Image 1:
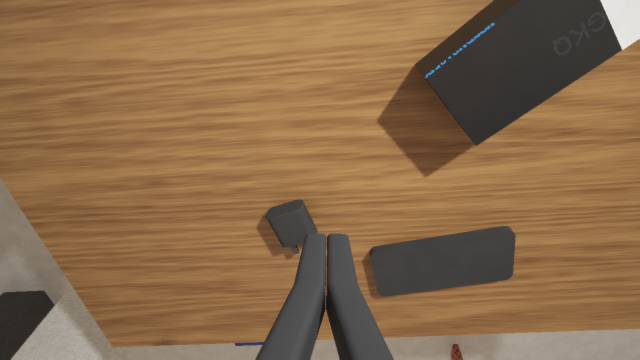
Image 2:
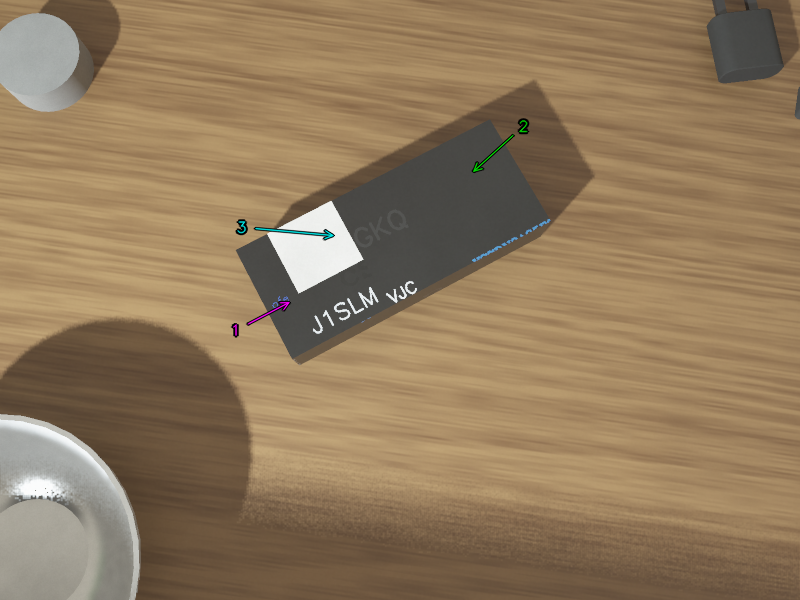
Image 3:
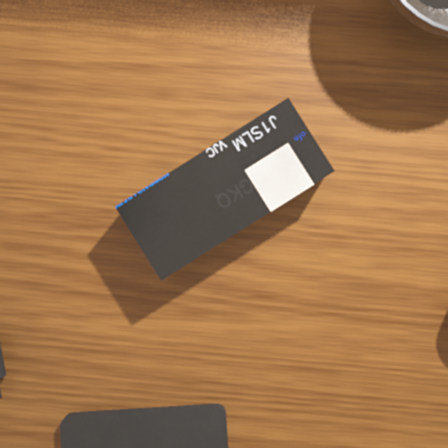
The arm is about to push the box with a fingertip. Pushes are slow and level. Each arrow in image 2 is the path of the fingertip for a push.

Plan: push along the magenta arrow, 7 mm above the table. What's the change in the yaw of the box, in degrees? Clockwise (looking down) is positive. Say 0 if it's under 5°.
0

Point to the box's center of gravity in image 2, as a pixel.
(394, 243)
